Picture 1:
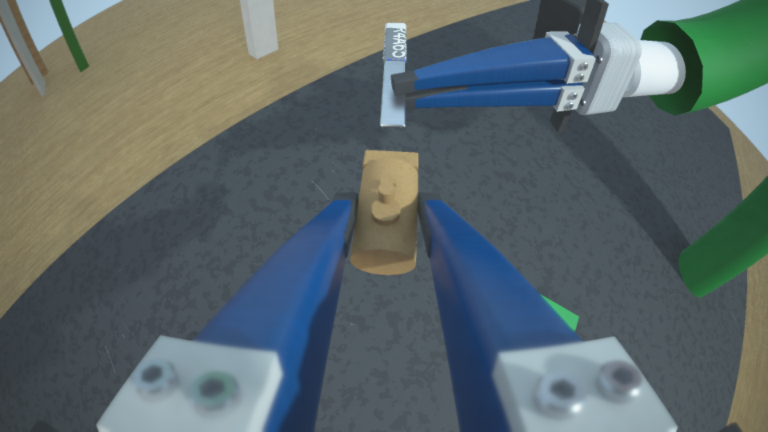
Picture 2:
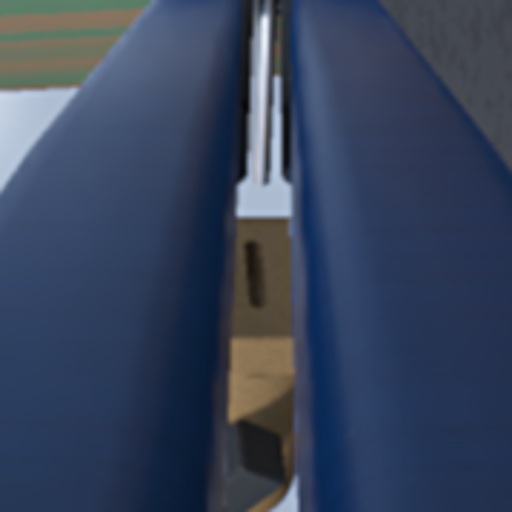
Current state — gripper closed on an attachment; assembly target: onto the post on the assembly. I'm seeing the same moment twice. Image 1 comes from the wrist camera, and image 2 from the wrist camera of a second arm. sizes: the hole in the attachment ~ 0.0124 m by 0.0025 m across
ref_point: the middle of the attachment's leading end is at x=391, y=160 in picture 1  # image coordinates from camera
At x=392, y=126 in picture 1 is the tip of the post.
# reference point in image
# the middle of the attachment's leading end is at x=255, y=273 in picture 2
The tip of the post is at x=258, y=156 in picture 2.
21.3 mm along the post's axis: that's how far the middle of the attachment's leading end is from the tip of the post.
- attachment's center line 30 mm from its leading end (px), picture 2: x=241, y=400
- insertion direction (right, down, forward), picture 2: [0.03, -0.81, -0.59]
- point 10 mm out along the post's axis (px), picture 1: x=392, y=141
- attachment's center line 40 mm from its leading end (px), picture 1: x=384, y=242
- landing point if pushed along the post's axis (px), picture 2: x=259, y=155

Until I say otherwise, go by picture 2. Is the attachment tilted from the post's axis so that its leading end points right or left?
right

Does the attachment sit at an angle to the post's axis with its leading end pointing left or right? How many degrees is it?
right, 3 deg

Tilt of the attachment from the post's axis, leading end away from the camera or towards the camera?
towards
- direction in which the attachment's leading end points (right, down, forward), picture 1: [0.07, -0.83, 0.55]

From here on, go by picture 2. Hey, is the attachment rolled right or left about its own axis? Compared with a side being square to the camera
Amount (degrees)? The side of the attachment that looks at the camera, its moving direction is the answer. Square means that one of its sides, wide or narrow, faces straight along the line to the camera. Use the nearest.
right, 9 deg
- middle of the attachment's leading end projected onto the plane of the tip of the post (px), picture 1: x=392, y=126
